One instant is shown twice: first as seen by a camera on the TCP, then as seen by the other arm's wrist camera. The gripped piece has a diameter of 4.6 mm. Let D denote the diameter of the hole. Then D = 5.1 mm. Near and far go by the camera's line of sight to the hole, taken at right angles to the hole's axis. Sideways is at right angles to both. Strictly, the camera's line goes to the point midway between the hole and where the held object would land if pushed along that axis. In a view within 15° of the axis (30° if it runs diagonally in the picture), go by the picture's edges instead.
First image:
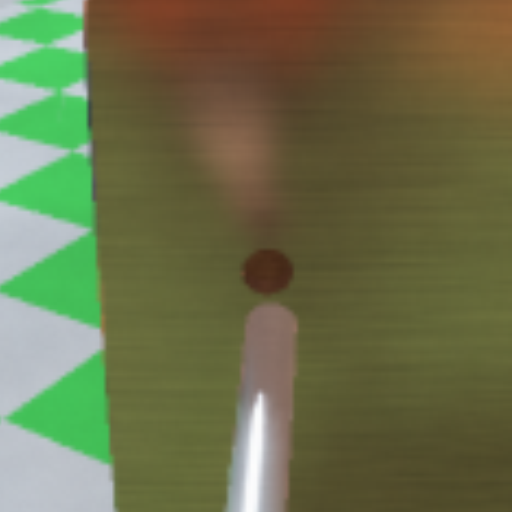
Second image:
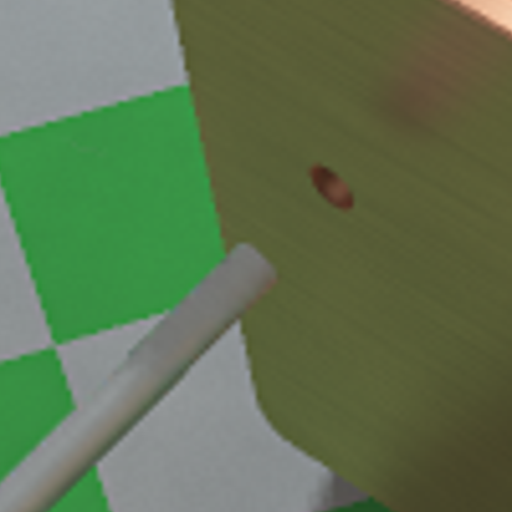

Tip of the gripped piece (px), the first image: (271, 324)
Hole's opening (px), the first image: (267, 272)
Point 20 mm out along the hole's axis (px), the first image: (275, 384)
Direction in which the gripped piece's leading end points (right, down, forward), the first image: [0.08, -0.50, 0.86]
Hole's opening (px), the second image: (332, 188)
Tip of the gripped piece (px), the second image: (259, 262)
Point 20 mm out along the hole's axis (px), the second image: (190, 336)
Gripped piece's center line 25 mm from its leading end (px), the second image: (62, 458)
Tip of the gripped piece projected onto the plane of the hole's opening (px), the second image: (331, 186)
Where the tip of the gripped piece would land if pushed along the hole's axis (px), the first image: (267, 270)
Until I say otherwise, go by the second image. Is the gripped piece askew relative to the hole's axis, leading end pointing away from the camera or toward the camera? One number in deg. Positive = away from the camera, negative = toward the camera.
-8
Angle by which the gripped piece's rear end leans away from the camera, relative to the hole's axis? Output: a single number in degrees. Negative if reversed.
8
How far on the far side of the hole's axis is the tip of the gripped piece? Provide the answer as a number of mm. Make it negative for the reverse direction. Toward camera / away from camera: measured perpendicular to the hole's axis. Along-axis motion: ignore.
-0.2
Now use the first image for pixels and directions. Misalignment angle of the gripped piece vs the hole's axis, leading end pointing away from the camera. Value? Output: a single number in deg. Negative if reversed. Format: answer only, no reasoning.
-6
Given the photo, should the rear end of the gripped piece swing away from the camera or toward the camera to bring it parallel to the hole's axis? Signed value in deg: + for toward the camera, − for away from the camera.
6
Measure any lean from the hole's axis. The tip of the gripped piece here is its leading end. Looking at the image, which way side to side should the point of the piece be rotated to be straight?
Left
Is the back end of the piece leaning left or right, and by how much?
Left, 5°
